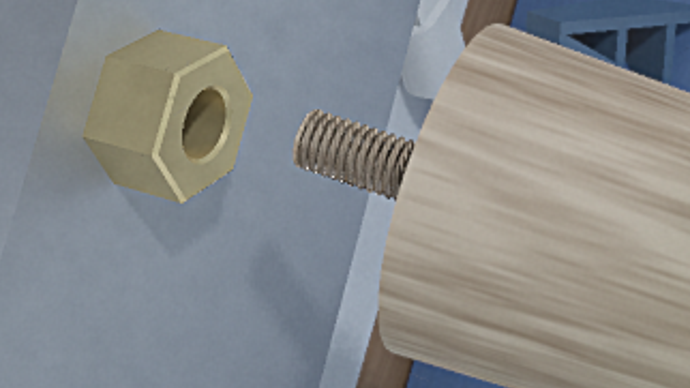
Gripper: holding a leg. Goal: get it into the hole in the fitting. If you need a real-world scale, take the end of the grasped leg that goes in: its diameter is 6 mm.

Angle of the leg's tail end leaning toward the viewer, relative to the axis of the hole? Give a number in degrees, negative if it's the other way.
-10

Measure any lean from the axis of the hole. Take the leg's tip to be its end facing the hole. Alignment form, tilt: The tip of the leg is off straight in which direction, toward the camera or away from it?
The tip is off straight by 10° toward the camera.

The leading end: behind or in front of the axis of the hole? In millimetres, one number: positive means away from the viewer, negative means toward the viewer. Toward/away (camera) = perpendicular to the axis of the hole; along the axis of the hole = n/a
0.9

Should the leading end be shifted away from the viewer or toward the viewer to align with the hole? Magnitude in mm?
toward, 0.9 mm
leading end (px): [306, 137]
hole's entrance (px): [207, 124]
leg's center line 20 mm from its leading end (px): [500, 202]
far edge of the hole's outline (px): [227, 129]
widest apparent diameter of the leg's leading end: 61 px
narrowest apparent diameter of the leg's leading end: 22 px
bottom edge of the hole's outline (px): [197, 159]
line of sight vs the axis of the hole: 56 deg
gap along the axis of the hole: 10.6 mm
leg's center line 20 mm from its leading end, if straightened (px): [492, 185]
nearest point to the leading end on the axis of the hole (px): [298, 148]
